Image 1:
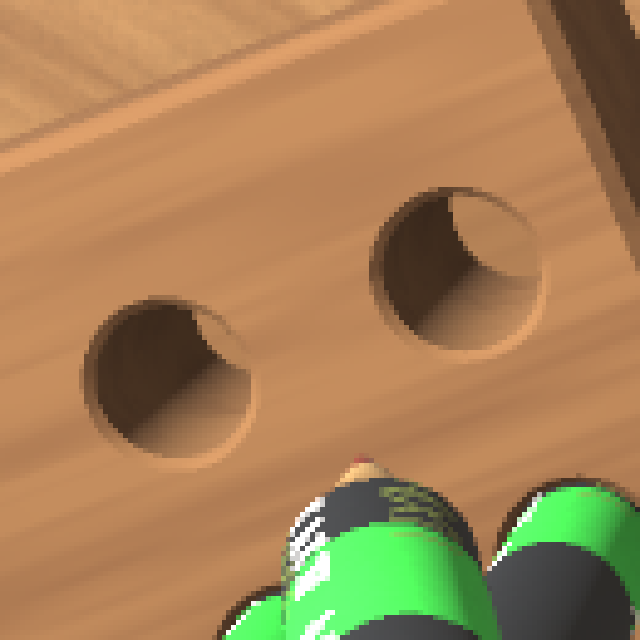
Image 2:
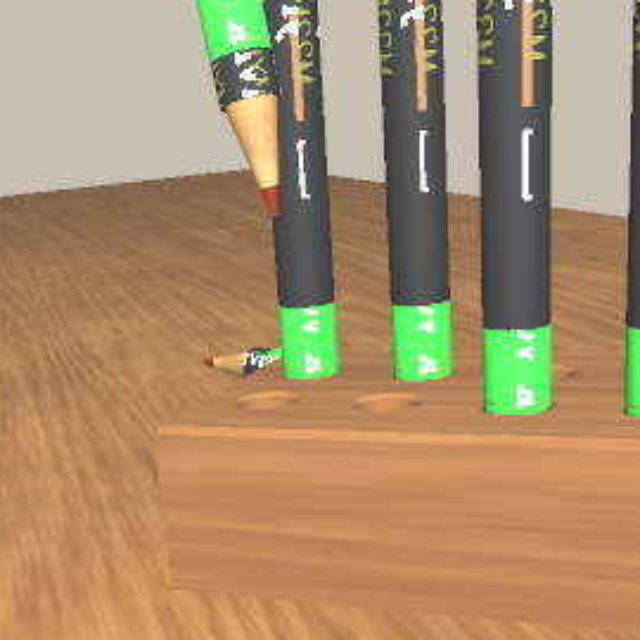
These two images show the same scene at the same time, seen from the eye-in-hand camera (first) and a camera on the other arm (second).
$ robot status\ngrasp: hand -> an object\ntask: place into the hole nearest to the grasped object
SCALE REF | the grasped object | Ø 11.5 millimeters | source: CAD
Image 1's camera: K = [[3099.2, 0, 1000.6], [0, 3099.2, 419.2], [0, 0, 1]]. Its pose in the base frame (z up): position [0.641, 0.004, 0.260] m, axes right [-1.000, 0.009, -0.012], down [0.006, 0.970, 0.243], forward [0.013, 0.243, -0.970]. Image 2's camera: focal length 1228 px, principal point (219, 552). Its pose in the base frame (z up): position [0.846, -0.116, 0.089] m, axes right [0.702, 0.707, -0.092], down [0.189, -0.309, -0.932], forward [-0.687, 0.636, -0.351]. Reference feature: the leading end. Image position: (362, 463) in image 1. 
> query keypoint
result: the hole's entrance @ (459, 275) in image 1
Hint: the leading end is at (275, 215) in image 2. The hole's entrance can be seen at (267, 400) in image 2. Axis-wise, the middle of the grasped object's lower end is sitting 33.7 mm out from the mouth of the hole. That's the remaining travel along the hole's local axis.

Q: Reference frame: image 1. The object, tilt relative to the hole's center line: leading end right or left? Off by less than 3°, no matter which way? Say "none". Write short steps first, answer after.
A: Leading end at (362, 463)
20 mm back along its center line: (380, 567)
If it were straight, that would be at (290, 551)
The difference has a component of 86.3 px right
At about 16.99 px/mm, that's 86.3 / 16.99 = 5.1 mm
Its rear end leans asin(5.1 / 20) = 15° that way, so its leading end points left
Answer: Left
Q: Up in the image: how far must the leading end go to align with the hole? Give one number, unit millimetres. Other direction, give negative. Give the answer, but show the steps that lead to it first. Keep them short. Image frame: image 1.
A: Leading end at (362, 463), hole at (459, 275)
Gap along the axis ≈ 33.7 mm
Pushed straight in, it lands at (457, 348)
Its miss has a component of 73.3 px down in the image
Scale that way ≈ 13.03 px/mm
Offset = 73.3 / 13.03 = 5.6 mm
Answer: +5.6
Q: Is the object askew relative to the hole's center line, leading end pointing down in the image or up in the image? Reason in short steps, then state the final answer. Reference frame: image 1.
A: Leading end at (362, 463)
20 mm back along its center line: (380, 567)
If it were straight, that would be at (290, 551)
The difference has a component of 19.4 px down in the image
At about 16.36 px/mm, that's 19.4 / 16.36 = 1.2 mm
Its rear end leans asin(1.2 / 20) = 3° that way, so its leading end points up in the image
Answer: Up
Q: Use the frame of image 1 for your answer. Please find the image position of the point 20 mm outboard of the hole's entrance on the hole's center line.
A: (406, 333)
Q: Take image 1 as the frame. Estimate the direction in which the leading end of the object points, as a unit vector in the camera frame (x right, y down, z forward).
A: [-0.24, -0.29, 0.92]
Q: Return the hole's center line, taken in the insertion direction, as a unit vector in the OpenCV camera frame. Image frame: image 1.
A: [0.01, -0.24, 0.97]
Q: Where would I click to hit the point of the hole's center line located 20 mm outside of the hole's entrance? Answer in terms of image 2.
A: (258, 295)
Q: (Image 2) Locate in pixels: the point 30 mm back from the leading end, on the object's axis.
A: (239, 50)
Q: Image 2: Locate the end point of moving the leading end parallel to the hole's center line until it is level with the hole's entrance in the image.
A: (288, 393)
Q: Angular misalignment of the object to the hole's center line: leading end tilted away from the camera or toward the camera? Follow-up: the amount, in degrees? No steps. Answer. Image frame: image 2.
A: Toward, 13°
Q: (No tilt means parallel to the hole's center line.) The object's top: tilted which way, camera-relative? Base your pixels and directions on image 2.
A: Away from the camera.
